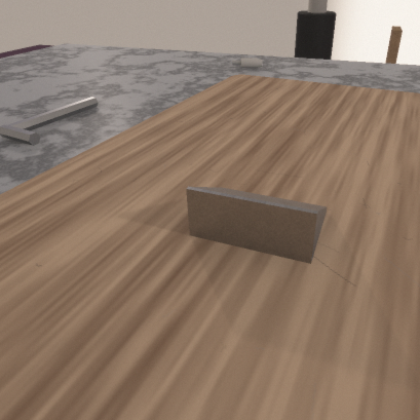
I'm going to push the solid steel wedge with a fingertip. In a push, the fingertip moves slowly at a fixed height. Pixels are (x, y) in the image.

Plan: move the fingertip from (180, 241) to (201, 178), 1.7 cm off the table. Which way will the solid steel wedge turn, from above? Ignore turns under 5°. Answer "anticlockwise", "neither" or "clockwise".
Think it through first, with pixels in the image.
In the image, it goes mostly up.
The center of mass is at (258, 214). Projected to the push's height, it's at (258, 197).
The push's line passes left of the center of mass.
Pushing up, left of the center of mass, turns it clockwise.
Answer: clockwise
